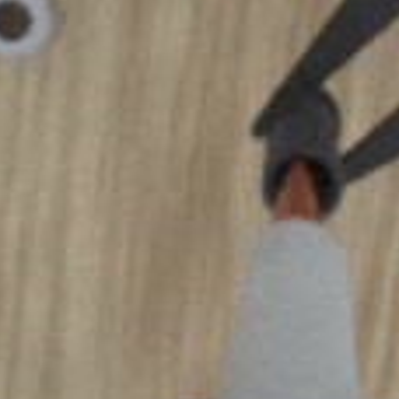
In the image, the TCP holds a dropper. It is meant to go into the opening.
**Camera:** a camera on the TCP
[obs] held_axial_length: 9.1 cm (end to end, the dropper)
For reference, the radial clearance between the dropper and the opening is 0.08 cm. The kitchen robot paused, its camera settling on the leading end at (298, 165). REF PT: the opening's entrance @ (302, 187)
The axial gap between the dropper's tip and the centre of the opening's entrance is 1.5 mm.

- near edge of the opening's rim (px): (302, 154)
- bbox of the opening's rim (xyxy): [268, 155, 335, 218]
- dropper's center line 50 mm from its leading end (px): (293, 302)
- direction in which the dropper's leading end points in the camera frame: [0.02, -0.25, 0.97]
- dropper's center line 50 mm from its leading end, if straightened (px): (298, 297)
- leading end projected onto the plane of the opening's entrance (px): (298, 162)
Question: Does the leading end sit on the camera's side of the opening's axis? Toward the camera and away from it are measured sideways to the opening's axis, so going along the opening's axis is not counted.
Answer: yes
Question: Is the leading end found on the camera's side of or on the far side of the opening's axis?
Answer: camera's side
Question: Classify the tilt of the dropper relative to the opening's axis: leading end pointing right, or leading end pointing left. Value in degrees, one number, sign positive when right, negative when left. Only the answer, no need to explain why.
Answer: 1
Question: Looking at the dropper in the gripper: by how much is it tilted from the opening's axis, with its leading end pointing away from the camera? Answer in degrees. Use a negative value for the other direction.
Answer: -1
